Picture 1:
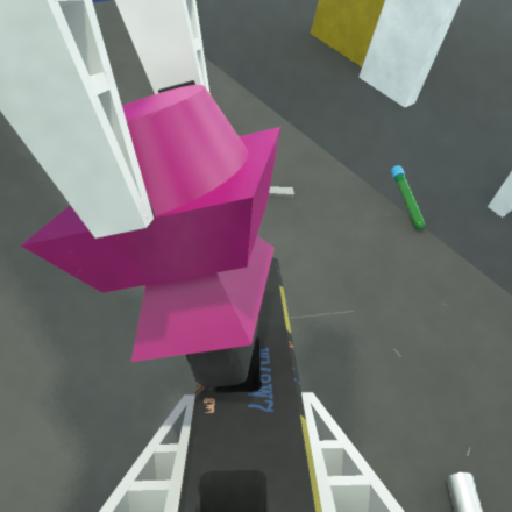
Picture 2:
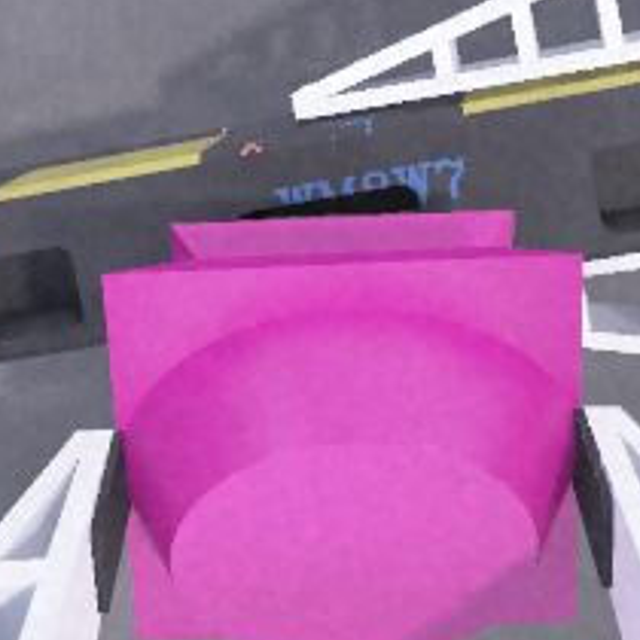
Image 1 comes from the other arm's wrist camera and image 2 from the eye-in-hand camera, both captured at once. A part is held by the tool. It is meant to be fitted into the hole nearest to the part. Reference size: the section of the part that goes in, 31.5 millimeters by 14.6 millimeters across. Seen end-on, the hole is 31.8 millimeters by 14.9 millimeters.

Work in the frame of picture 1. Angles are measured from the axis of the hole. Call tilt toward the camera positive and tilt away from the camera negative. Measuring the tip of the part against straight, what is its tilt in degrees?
-5°

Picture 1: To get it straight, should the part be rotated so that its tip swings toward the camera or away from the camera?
Toward the camera

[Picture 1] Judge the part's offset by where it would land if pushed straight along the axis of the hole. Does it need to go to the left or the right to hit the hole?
right

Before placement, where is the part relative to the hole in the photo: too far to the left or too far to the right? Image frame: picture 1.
It's too far to the left.

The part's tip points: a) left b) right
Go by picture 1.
b

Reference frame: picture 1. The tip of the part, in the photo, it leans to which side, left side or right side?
right

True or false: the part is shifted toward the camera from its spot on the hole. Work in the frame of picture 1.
True

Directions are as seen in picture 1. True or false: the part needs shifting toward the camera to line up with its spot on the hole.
False

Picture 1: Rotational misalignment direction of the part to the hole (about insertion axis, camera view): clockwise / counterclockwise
clockwise

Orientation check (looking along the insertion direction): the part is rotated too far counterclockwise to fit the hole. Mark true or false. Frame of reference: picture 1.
False

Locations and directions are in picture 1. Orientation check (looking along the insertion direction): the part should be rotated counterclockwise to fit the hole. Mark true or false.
True
